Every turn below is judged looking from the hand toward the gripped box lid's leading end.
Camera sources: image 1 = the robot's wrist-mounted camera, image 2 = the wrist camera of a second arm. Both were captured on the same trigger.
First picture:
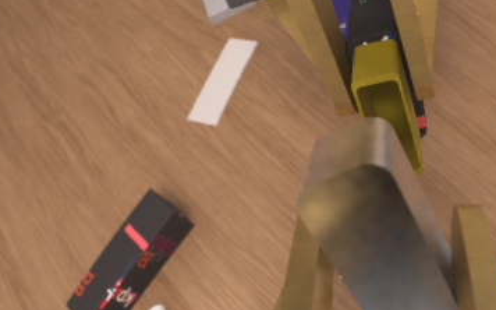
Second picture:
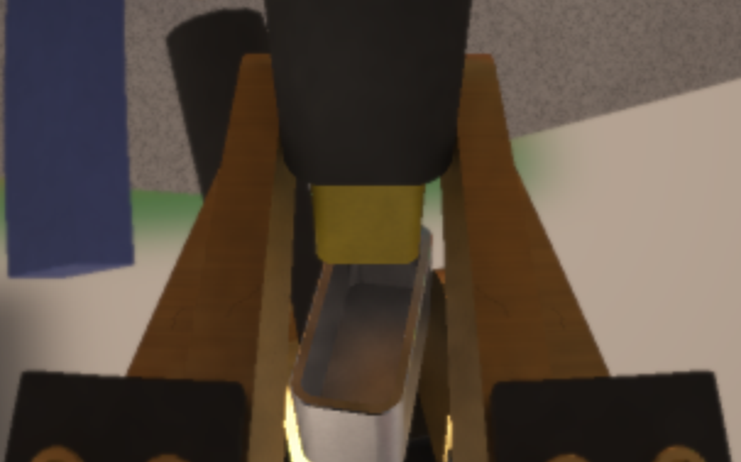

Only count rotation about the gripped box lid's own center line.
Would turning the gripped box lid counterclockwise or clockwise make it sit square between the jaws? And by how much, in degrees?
Clockwise, 22 degrees
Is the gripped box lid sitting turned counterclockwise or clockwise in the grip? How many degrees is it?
Counterclockwise, 22 degrees
